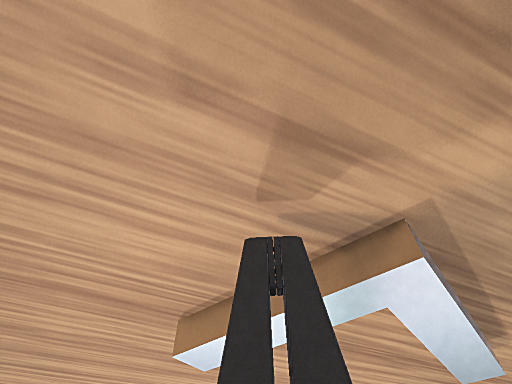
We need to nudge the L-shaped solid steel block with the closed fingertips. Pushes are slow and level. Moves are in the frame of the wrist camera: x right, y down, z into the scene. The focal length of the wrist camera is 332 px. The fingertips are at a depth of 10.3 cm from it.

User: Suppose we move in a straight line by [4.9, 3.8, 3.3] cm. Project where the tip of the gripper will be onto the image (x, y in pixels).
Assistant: [388, 320]

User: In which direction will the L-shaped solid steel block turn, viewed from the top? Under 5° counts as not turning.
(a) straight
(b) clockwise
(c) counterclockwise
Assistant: b
